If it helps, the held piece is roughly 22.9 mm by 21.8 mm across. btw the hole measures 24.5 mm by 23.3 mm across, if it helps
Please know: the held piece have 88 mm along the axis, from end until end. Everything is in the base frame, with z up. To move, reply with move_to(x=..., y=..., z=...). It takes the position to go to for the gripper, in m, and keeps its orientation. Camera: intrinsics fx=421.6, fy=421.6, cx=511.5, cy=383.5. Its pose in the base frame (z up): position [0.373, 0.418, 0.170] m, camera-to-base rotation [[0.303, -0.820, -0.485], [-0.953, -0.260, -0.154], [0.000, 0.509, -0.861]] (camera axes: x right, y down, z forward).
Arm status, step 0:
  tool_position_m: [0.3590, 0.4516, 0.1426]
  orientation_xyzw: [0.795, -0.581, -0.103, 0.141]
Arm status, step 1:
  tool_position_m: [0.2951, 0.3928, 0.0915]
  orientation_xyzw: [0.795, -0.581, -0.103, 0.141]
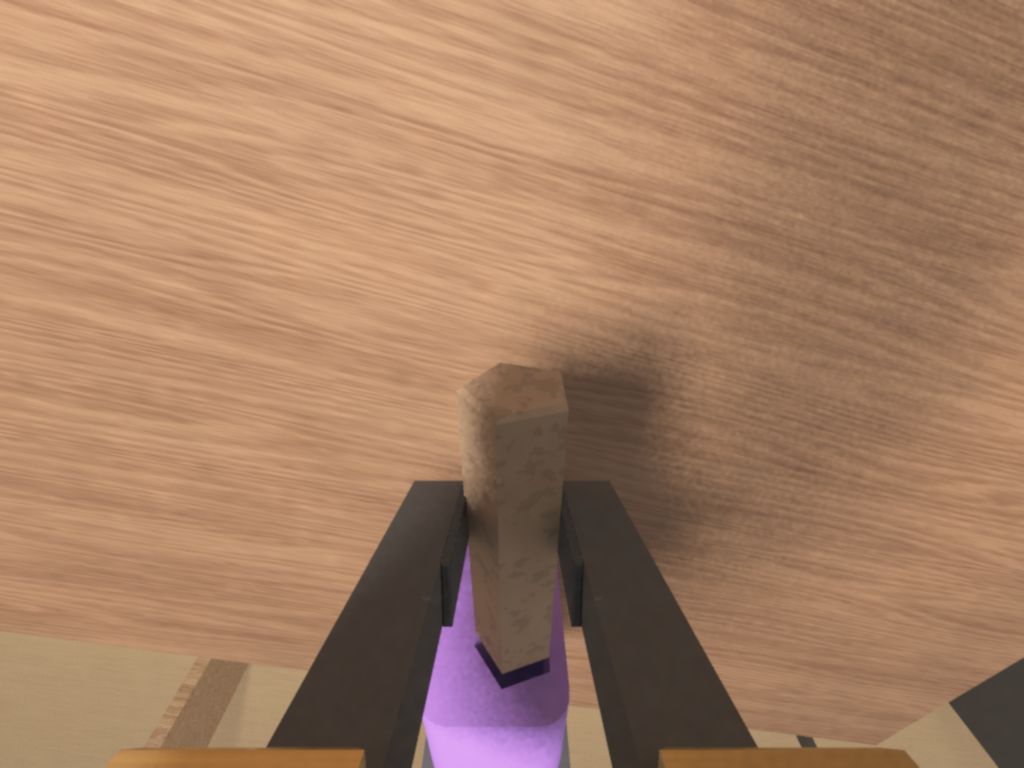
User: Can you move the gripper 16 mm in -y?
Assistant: move_to(x=0.2951, y=0.3768, z=0.0915)
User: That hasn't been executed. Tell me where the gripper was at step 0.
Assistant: [0.3590, 0.4516, 0.1426]
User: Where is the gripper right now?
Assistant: [0.2951, 0.3928, 0.0915]
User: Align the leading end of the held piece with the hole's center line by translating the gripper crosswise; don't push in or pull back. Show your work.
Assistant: Now at [0.2951, 0.3928, 0.0915]
Move by [0.0000, 0.0000, -0.0002]
x: 0.2951 + 0.0000 = 0.2951
y: 0.3928 + 0.0000 = 0.3928
z: 0.0915 - 0.0002 = 0.0913
Final answer: move_to(x=0.2951, y=0.3928, z=0.0913)
